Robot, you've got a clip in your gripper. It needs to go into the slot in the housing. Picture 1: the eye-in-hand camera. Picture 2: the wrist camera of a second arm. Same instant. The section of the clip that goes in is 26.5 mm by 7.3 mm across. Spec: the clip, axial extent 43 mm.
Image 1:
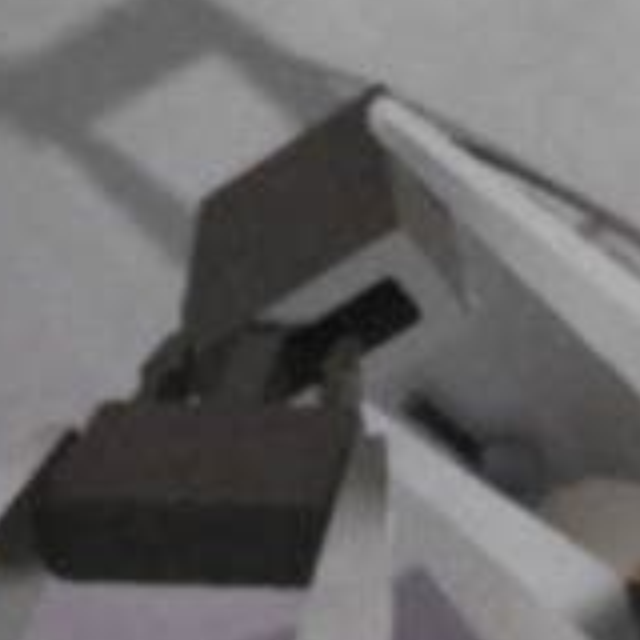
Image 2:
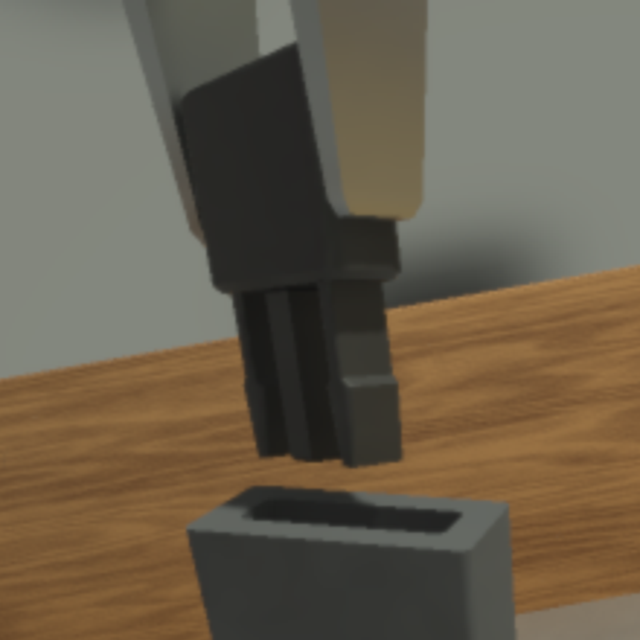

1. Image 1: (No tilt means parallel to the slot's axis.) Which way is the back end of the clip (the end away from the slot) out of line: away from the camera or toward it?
Toward it

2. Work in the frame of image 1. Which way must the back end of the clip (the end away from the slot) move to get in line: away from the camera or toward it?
Away from the camera

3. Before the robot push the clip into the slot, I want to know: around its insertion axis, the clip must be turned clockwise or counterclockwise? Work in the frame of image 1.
Counterclockwise

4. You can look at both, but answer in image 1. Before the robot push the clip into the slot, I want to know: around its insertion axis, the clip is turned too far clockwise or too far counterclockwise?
Too far clockwise

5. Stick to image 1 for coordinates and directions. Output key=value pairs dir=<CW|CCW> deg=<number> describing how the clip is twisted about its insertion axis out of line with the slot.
dir=CW deg=33

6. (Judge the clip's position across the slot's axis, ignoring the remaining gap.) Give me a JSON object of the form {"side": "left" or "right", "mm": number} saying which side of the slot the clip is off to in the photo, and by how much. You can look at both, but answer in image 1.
{"side": "left", "mm": 7.2}

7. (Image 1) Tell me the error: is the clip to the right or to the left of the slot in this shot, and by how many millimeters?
To the left, 7.2 millimeters

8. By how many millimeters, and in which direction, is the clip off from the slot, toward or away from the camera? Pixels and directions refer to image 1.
1.2 mm toward the camera

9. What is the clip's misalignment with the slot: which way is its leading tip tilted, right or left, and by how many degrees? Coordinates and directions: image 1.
Right, 9 degrees

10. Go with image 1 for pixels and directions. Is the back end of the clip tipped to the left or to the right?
left
